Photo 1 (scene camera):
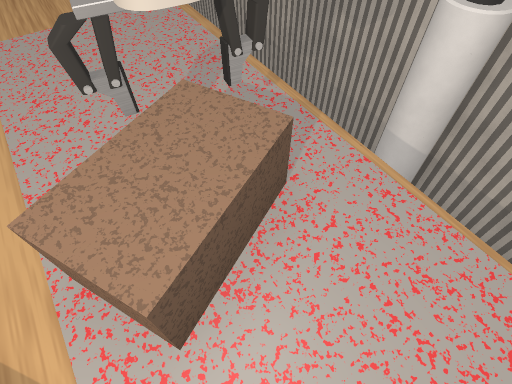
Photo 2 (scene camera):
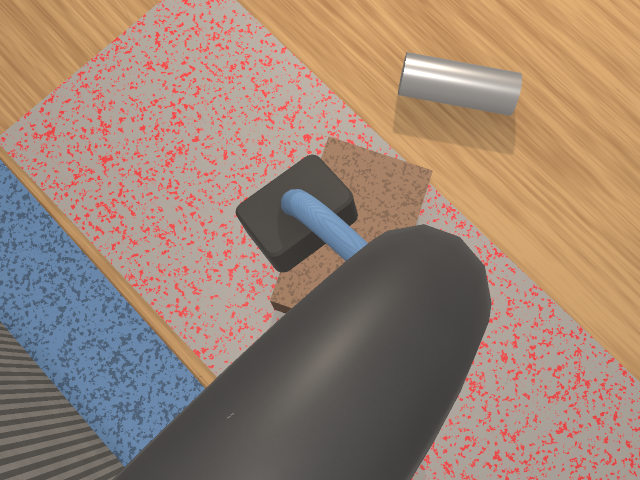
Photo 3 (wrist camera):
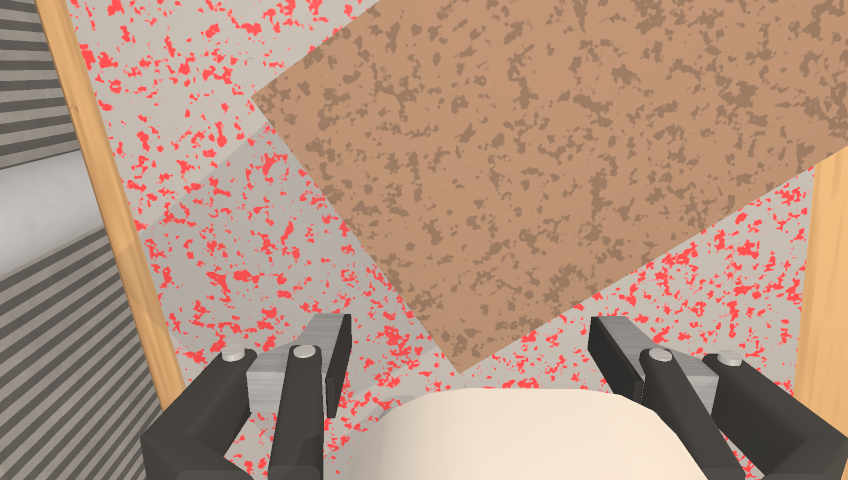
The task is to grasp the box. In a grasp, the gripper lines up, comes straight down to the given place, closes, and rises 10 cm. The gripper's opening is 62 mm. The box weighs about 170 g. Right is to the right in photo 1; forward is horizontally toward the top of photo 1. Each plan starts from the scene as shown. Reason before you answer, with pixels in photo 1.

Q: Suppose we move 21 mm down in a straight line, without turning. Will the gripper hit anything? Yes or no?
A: Path of the gripper's tip: (184, 95) to (189, 119)
Height above the table: 57 mm to 36 mm
Nothing is in the way.
Answer: No

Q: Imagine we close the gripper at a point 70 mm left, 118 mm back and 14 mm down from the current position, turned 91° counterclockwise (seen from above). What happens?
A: Open fingertips: (9, 220) and (12, 330)
Their height above the table: 43 mm
Way in: clear.
Between the pads: nothing. They close 5 mm to the side of it.
Answer: The fingers miss it, and close on air.
